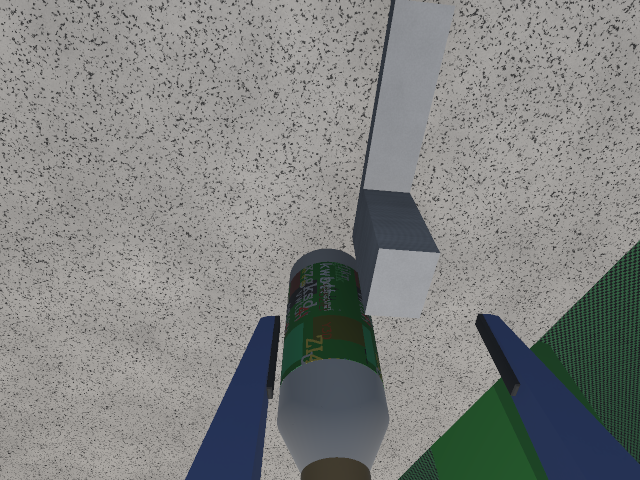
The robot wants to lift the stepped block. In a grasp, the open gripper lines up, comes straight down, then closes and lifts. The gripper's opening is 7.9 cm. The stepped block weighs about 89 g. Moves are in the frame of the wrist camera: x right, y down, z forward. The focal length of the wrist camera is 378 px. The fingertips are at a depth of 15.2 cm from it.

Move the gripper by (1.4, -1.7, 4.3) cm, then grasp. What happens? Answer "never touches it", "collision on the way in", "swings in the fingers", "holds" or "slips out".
holds

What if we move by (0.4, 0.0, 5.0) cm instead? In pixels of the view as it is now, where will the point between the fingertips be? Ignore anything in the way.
(370, 299)

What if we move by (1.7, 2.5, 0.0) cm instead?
(419, 380)
